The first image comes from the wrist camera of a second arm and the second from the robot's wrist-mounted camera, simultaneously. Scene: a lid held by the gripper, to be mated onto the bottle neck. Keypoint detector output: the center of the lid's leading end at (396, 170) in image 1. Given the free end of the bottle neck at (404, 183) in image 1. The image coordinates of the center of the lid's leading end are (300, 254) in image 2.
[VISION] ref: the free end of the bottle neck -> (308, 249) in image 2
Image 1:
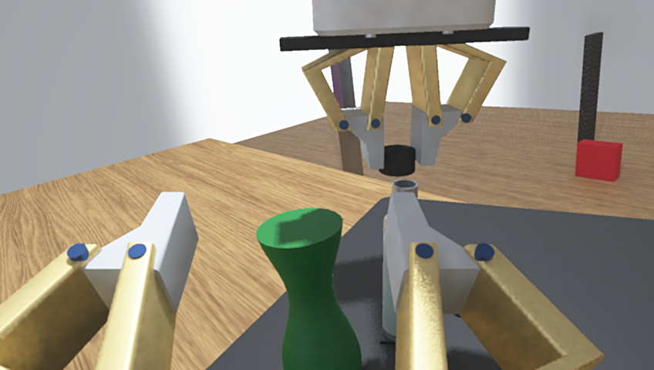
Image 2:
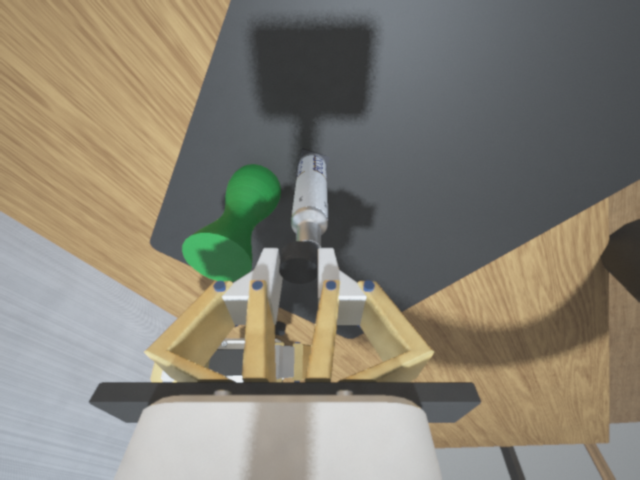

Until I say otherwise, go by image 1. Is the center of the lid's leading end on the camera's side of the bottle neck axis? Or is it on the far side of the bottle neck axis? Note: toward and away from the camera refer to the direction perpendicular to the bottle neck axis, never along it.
Far side
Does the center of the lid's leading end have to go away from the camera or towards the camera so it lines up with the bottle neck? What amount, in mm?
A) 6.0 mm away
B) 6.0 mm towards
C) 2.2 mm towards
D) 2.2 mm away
C
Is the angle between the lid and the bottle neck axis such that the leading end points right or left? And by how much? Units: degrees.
0 deg
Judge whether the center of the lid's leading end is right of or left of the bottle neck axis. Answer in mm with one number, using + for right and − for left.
-4.5
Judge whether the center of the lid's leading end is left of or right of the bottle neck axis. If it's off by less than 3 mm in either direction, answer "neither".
Left
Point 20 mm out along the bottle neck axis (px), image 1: (406, 147)
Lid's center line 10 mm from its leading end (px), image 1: (397, 152)
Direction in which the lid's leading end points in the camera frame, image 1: [0.04, 0.94, 0.35]
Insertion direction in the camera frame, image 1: [0.04, 0.94, 0.35]
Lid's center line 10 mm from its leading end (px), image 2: (299, 269)
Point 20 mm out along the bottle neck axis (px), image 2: (306, 278)
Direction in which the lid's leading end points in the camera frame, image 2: [0.00, -0.68, 0.73]
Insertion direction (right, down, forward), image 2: [0.00, -0.68, 0.74]
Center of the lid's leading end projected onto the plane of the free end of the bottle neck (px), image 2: (300, 245)
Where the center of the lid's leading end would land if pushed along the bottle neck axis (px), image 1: (396, 182)
